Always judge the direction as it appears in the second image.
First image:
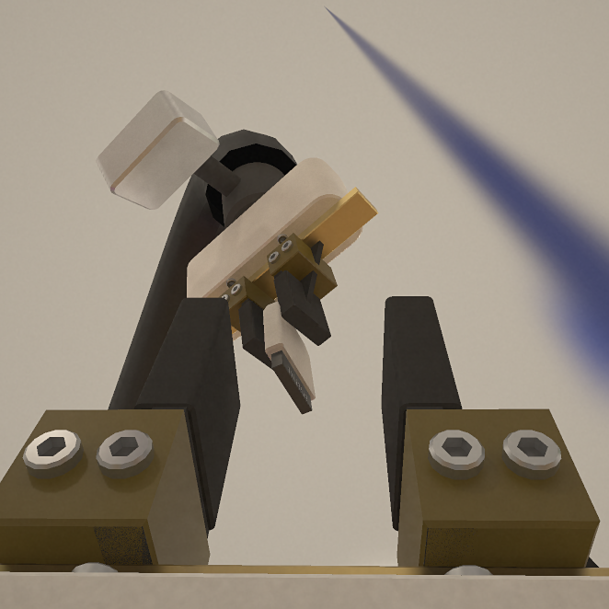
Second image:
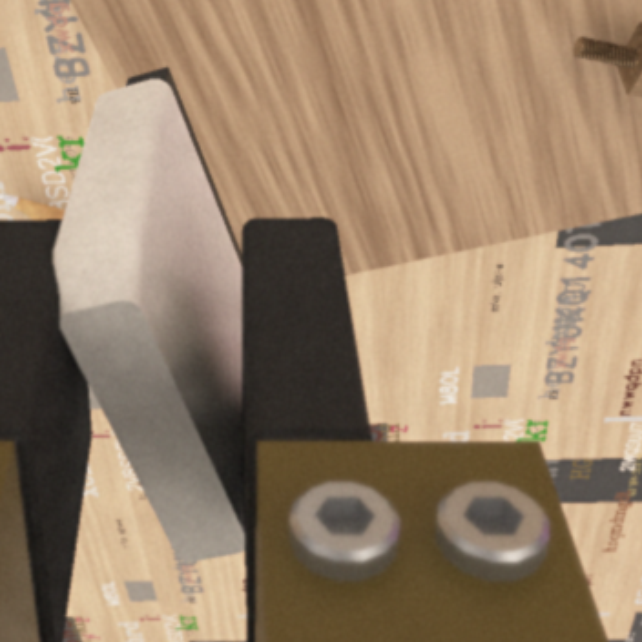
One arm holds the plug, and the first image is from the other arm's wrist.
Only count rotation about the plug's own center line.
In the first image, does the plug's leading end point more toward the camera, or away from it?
Toward
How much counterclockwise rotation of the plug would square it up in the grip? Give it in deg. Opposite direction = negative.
-18
